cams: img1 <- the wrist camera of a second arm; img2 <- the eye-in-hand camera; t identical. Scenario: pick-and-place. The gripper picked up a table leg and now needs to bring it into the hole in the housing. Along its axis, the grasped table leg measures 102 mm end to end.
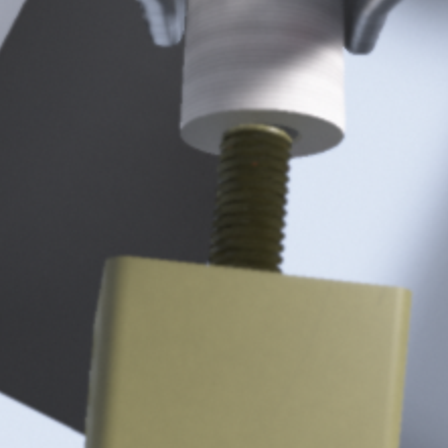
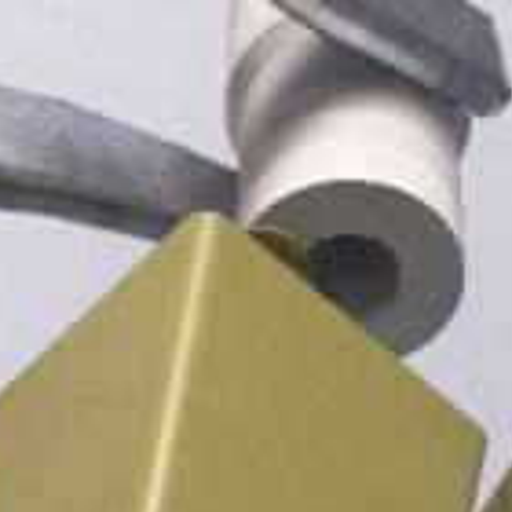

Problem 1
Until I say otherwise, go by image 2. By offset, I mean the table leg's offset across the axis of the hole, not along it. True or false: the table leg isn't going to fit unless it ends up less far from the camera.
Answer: False
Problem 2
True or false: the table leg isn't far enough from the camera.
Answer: True
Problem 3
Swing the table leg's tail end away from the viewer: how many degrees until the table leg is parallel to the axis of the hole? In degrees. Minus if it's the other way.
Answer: 0
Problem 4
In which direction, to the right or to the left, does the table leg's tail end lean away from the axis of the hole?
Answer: Left
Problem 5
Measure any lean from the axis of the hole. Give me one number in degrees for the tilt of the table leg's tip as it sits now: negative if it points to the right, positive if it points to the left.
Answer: -6°
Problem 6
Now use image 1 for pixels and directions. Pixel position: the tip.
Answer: (256, 138)
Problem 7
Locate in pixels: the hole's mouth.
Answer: (262, 136)
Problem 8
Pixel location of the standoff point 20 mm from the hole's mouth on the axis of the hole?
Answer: (258, 309)
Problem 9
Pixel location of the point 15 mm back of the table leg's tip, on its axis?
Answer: (245, 272)
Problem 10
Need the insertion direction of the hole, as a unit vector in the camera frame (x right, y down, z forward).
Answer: [-0.01, -0.93, 0.36]
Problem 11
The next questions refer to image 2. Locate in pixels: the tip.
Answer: (266, 265)
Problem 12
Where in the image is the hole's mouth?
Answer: (349, 278)
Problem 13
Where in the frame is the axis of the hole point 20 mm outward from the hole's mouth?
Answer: (350, 451)
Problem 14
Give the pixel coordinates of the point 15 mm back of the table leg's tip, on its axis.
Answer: (240, 394)
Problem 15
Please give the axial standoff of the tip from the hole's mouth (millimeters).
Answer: 2.7
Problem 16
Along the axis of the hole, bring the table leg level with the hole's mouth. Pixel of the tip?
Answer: (267, 243)
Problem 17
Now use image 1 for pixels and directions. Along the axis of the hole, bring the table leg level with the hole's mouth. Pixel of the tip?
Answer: (257, 114)
